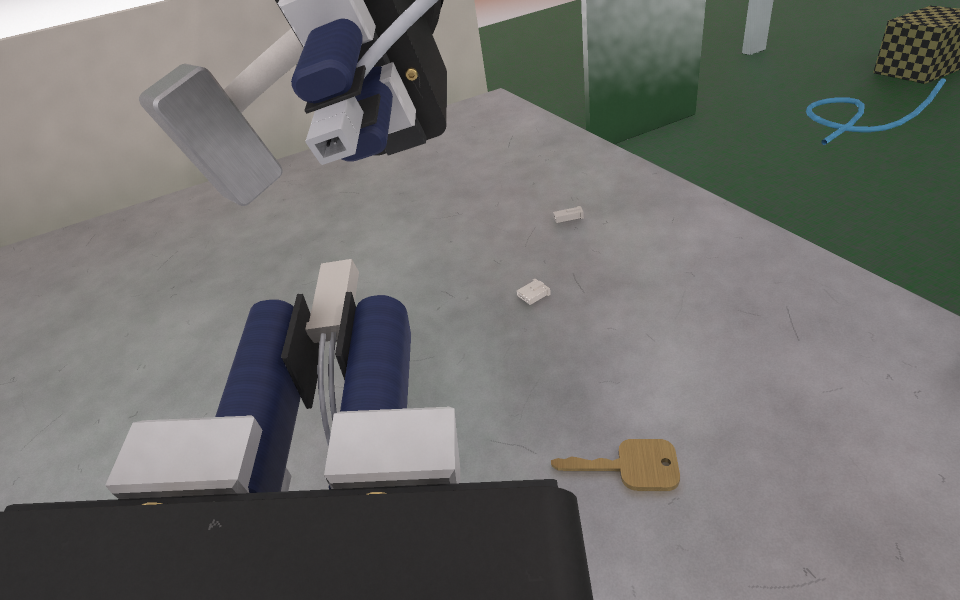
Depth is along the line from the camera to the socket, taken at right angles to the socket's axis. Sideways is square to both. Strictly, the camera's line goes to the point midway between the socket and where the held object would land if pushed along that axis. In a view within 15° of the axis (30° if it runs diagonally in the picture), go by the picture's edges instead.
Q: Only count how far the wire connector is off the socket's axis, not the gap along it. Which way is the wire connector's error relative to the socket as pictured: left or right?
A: Right
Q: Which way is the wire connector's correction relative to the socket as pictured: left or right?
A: Left
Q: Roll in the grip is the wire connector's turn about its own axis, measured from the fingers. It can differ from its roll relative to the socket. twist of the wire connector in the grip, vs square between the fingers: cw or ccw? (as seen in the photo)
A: ccw
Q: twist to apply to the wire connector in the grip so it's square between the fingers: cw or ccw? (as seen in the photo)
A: cw
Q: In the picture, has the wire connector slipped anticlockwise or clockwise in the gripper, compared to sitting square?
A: anticlockwise
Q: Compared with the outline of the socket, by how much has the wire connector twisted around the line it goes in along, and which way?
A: Clockwise, 8°.
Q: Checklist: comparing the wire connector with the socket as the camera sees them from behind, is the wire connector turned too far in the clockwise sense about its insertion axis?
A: Yes
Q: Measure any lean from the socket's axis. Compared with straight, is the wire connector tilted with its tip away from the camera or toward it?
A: It's tilted with its tip toward the camera.
